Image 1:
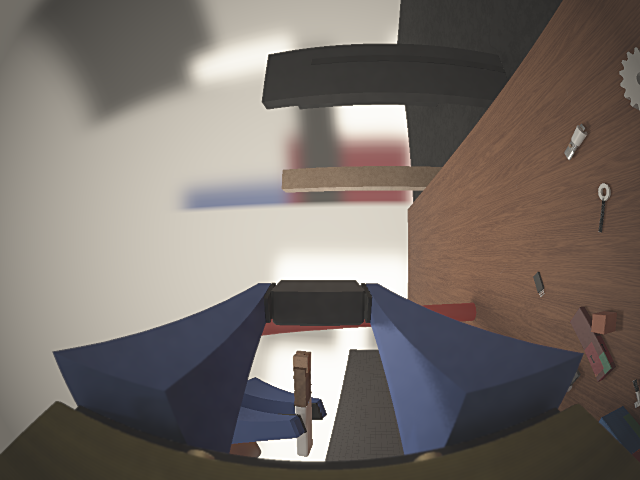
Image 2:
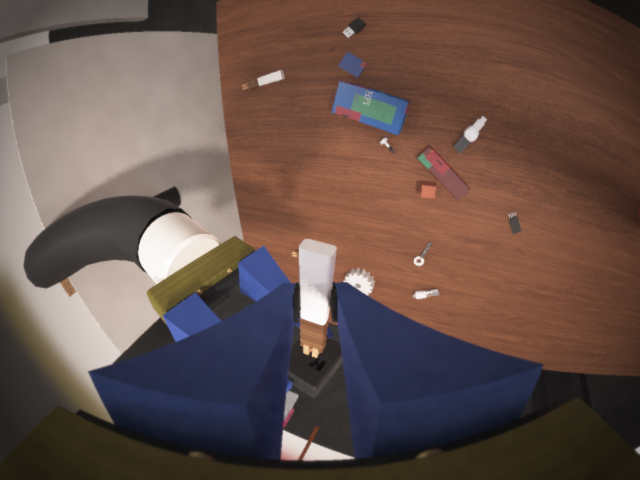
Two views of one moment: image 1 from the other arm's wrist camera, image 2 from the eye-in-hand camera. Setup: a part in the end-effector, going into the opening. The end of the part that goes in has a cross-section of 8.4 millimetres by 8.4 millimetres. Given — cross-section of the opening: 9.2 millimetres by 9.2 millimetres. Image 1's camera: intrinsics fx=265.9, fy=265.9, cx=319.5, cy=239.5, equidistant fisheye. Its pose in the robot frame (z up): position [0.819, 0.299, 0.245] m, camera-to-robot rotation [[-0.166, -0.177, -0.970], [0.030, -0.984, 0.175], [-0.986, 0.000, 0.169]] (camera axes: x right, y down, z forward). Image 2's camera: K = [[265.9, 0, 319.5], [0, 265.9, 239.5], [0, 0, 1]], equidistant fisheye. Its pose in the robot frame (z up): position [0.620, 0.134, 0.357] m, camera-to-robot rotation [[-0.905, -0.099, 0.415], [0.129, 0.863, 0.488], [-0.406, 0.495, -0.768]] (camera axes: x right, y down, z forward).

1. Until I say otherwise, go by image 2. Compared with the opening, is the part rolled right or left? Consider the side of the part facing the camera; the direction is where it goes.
right
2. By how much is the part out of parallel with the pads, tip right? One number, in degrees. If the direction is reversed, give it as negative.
-3
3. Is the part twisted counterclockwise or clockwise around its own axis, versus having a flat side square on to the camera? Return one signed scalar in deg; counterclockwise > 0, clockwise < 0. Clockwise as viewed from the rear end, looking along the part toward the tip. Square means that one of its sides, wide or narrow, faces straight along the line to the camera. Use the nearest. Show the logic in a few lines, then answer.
Across its tip, its midline runs from (306, 348) to (319, 352)
Square to the camera, that would run from (306, 350) to (319, 350)
So it's rolled about 20° clockwise
Final answer: -20
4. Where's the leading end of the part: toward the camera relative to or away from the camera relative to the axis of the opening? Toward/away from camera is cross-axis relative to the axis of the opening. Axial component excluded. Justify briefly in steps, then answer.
Image 2: tip at (312, 350), opening at (317, 363)
Image 1: tip at (302, 353), opening at (312, 312)
Let g be the gap along the axis, d the offset away from image 2's camera, and s the offset to the right in image 2
s ≈ -3.5 mm
In image 2 it looks 7.6 mm out along the axis: 0.49 g + 0.87 d + 0.02 s = 7.6
In image 1 it looks 23.1 mm out along the axis: 0.96 g + 0.15 d - 0.24 s = 23.1
Solving: g = 23.9 mm, d = -4.7 mm
Final answer: toward
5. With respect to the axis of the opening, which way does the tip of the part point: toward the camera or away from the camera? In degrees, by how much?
0°
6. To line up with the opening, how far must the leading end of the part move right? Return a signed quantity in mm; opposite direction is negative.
3.5
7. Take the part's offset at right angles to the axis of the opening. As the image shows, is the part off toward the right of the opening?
No
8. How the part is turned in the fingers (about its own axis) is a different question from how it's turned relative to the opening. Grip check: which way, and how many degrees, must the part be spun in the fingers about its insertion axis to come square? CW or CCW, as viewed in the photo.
CCW 22°
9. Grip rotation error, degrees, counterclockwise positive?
-22°
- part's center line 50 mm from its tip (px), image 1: (304, 422)
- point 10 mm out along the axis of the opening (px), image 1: (312, 330)
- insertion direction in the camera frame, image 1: [0.00, -1.00, -0.01]
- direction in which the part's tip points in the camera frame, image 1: [0.00, -1.00, -0.01]
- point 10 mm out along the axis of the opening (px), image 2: (318, 355)
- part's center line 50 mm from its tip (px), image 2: (315, 291)
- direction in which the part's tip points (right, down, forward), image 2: [-0.04, 0.83, 0.56]
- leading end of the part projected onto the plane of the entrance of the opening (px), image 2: (312, 369)
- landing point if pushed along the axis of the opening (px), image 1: (301, 312)
